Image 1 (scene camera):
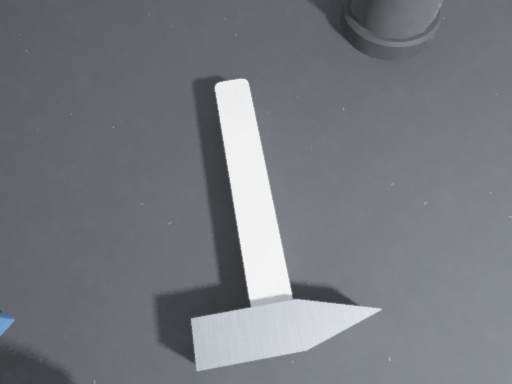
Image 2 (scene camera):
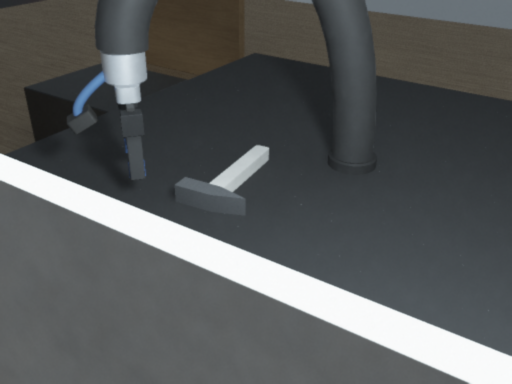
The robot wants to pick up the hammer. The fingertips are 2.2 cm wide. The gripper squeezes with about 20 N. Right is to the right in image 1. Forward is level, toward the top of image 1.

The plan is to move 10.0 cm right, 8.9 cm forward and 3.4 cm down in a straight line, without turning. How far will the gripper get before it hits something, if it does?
About 6.5 cm
